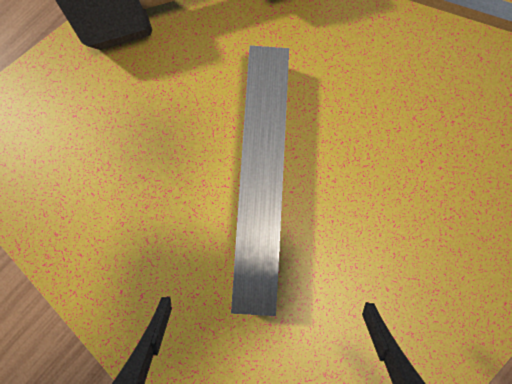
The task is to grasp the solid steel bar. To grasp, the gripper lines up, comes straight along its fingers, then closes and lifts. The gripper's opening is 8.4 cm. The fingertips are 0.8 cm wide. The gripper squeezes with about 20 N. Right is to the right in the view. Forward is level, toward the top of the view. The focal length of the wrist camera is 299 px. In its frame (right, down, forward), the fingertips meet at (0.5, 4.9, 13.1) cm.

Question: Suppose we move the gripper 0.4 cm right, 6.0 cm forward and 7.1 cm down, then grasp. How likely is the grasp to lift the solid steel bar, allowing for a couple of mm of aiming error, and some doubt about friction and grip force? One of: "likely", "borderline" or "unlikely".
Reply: borderline
